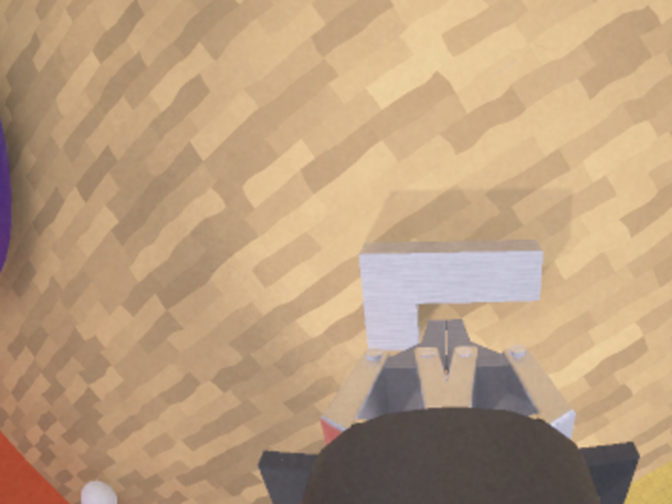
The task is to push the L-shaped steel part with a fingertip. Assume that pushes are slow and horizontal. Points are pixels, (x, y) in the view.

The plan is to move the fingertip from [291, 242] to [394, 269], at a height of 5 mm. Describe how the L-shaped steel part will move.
It slides along with almost no turn.
